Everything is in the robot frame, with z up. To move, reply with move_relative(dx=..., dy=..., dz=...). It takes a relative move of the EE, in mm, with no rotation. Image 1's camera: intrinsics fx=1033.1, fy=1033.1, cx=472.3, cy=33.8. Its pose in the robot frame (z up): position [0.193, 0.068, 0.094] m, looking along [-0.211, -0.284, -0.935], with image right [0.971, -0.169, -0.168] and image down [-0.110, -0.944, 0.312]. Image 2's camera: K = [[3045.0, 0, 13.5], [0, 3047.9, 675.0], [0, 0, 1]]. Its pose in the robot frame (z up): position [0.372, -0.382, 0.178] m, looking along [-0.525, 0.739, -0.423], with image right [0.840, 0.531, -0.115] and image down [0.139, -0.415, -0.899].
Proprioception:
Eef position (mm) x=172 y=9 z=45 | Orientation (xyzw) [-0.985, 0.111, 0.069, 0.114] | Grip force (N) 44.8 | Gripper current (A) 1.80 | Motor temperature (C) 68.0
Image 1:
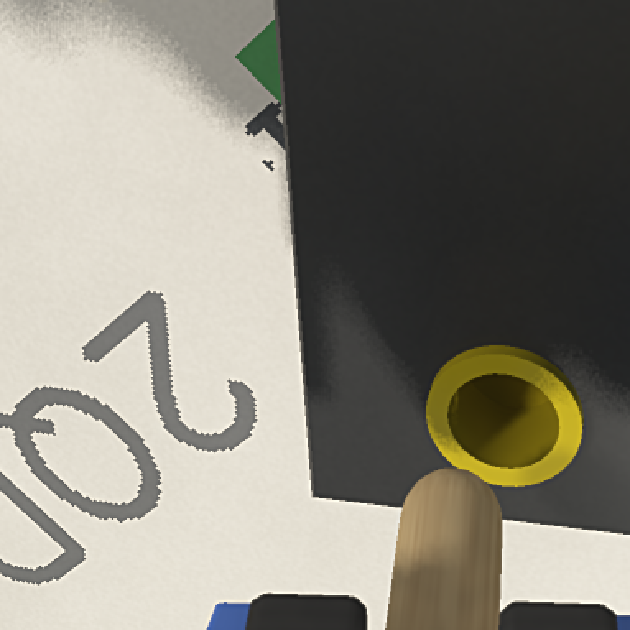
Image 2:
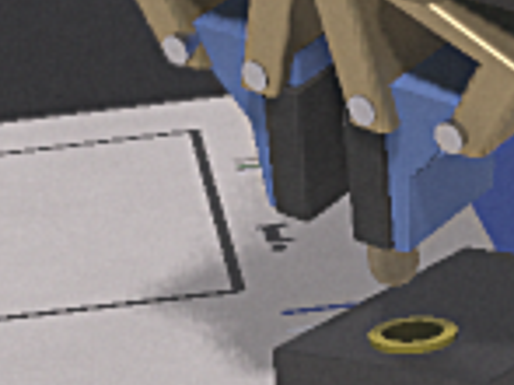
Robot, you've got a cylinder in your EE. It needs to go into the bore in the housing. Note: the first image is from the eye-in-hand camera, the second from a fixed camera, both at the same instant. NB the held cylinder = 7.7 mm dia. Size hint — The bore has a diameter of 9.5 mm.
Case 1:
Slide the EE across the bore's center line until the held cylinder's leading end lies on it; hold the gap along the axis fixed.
move_relative(dx=3, dy=-1, dz=0)
